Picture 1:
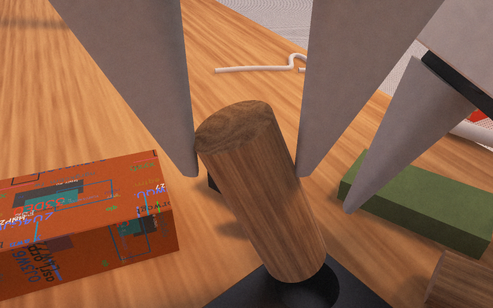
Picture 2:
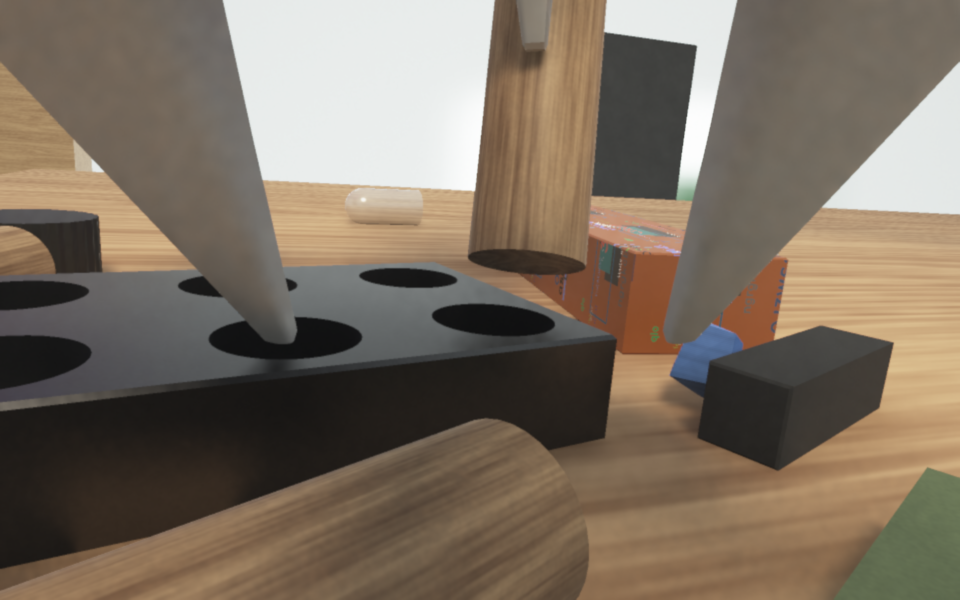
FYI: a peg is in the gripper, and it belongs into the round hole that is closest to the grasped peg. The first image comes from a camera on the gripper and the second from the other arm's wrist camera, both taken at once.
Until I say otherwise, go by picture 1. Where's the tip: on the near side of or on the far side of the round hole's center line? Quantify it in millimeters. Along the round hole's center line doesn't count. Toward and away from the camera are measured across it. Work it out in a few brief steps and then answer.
Picture 1: tip at [294, 253], round hole at [306, 282]
Picture 2: tip at [526, 263], round hole at [493, 318]
Let g be the gap along the axis, d the offset away from picture 1's camera, and s the offset to the right in picture 1
s ≈ -6.5 mm
In picture 1 it looks 9.9 mm out along the axis: 0.56 g + 0.83 d + 0.03 s = 9.9
In picture 2 it looks 12.7 mm out along the axis: 0.97 g - 0.09 d - 0.24 s = 12.7
Solving: g = 11.9 mm, d = 4.2 mm
Answer: far side, 4.2 mm
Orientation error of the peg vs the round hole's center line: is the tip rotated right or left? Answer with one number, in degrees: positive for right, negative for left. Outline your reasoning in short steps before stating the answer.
Tip at [294, 253]
50 mm back along its center line: [250, 164]
If it were straight, that would be at [307, 154]
The difference has a component of 53.7 px left
At about 3.1 px/mm, that's 53.7 / 3.1 = 17.3 mm
Its tail end leans asin(17.3 / 50) = 20° that way, so its tip points right
Answer: +20
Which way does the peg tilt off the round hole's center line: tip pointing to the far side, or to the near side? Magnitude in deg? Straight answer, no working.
far side, 7 degrees
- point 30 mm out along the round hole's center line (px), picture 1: [315, 234]
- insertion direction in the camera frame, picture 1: [0.00, 0.80, 0.60]
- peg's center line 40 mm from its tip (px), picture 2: [542, 91]
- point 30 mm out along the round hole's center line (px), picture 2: [504, 178]
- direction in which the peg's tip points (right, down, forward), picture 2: [-0.10, 0.99, -0.14]
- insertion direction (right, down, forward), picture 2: [-0.07, 0.97, 0.23]
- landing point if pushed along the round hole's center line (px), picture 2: [521, 315]
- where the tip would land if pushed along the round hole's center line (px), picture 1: [292, 270]
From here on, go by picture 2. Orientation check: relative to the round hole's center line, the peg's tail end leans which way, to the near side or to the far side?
far side
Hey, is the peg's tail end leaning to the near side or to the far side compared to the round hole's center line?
far side
